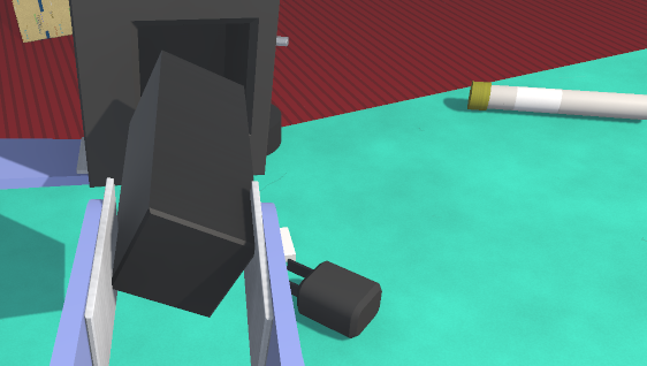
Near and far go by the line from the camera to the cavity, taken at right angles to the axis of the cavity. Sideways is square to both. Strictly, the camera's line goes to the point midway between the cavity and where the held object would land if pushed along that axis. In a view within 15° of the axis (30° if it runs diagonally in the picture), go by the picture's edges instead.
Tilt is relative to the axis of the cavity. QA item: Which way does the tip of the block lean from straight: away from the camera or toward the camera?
The tip leans 3° toward the camera.

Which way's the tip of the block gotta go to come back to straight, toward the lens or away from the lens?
Away

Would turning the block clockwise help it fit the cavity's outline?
No.

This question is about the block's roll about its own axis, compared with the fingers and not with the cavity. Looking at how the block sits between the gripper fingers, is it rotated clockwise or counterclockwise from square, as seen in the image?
Clockwise

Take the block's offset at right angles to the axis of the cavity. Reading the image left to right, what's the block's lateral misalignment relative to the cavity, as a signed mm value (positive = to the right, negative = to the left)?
-4 mm

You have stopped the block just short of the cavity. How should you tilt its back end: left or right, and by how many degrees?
Right, 12°

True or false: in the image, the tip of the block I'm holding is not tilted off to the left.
True

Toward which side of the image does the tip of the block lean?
Right
